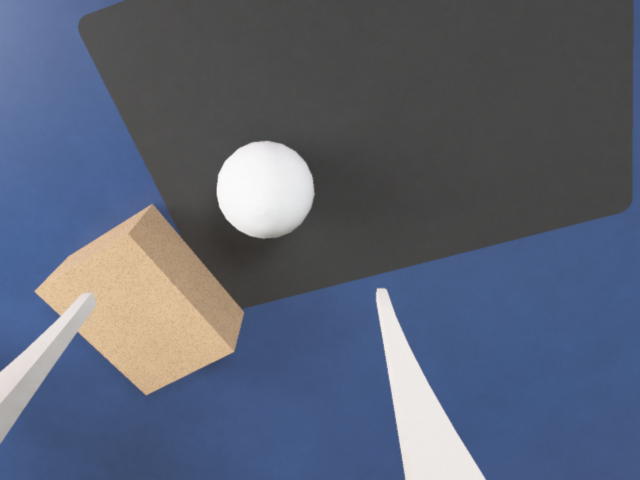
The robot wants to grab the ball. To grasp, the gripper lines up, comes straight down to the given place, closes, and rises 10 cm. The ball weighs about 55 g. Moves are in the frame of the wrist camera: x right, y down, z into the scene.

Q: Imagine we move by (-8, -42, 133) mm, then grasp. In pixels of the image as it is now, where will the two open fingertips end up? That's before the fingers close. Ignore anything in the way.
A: (194, 196) and (334, 193)

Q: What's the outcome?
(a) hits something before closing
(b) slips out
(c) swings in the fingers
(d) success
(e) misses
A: d

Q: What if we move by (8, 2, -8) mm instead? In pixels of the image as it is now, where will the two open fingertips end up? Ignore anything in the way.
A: (109, 309) and (408, 305)

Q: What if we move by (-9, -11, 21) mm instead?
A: (97, 257) and (341, 253)

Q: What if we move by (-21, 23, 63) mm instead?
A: (116, 333) and (307, 330)

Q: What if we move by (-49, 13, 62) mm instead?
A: (49, 309) and (241, 307)

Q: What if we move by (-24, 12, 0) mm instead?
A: (10, 339) and (291, 335)

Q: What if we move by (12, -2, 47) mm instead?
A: (183, 276) and (391, 273)

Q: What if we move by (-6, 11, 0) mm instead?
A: (72, 337) and (354, 334)

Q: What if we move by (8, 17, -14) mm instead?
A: (98, 371) and (413, 367)
